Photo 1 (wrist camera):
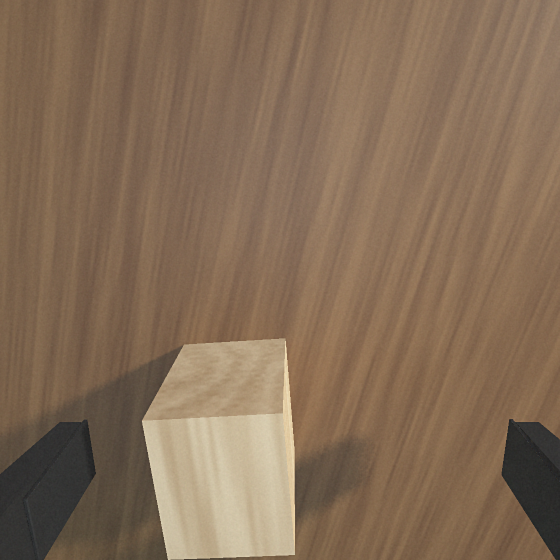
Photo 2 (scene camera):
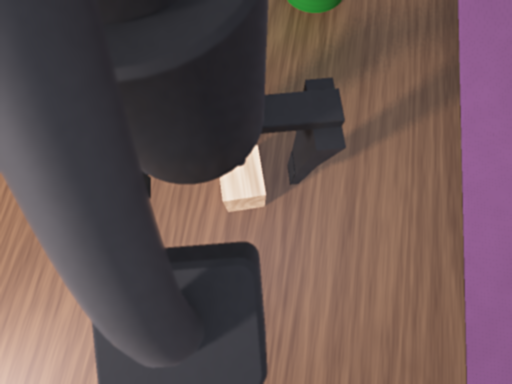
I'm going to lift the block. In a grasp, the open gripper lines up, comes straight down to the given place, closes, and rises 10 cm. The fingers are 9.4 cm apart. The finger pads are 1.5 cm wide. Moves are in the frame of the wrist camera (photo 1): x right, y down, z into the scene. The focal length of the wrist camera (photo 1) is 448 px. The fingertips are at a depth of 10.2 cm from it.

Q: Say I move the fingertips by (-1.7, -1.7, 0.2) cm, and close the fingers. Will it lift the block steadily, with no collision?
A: Yes

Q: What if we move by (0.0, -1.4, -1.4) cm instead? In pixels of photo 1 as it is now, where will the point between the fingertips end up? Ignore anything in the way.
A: (297, 402)
